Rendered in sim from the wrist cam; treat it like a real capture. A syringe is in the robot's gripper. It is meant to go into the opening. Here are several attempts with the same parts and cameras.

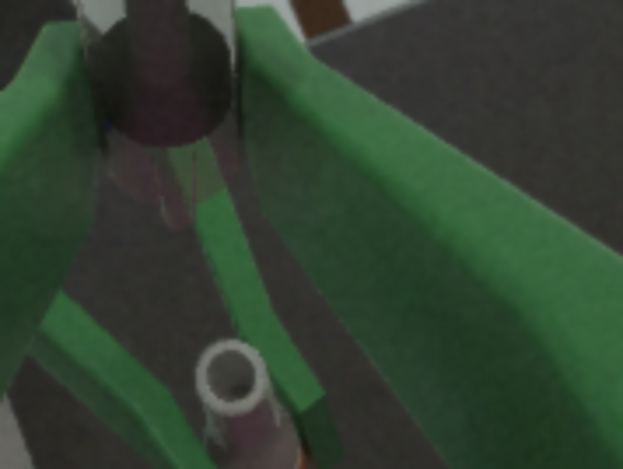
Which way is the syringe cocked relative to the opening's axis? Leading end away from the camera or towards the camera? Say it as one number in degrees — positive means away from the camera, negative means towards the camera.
2

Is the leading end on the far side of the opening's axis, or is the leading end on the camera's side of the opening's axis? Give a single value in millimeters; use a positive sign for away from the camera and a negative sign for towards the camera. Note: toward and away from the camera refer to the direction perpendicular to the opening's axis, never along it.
-1.1
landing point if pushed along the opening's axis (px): x=231, y=382

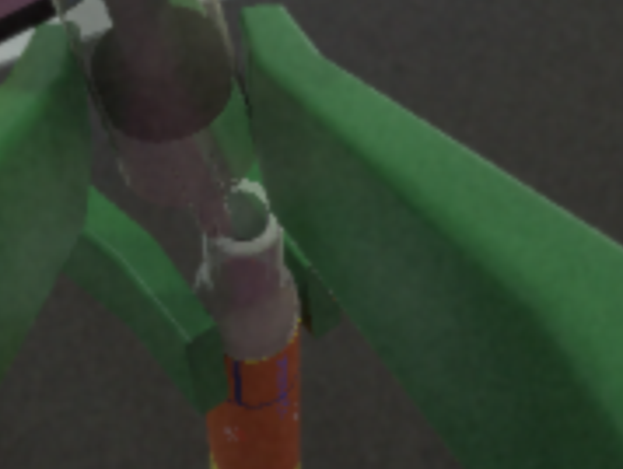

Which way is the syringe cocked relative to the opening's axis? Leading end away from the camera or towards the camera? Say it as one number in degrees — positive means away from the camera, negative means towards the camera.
-5

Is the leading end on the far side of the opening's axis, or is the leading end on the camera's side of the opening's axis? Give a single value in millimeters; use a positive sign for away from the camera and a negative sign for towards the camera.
-6.2
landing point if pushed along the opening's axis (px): x=217, y=255

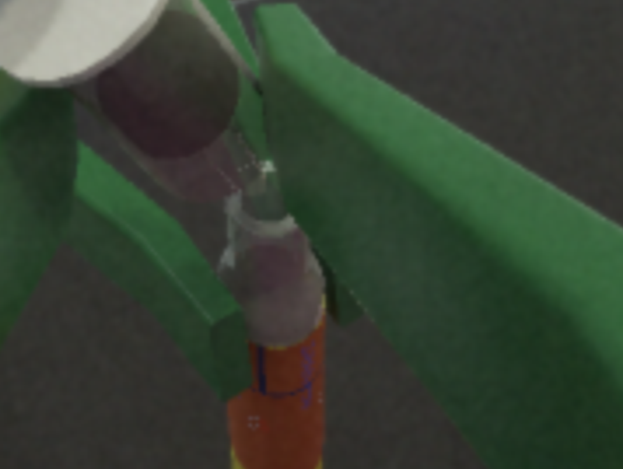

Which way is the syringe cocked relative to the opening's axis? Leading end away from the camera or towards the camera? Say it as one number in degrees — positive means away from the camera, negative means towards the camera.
11
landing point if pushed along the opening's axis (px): x=252, y=197

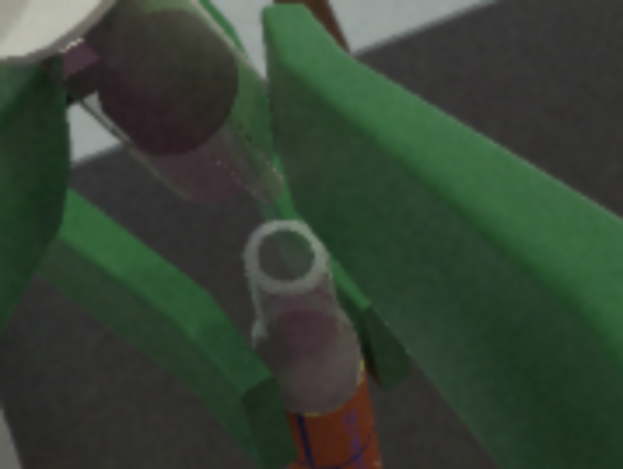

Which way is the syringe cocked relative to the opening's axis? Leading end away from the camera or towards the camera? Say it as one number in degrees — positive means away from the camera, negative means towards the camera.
9

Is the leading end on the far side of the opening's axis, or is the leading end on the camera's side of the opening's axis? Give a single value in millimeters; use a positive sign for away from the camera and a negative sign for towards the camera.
2.7
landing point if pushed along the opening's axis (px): x=280, y=239
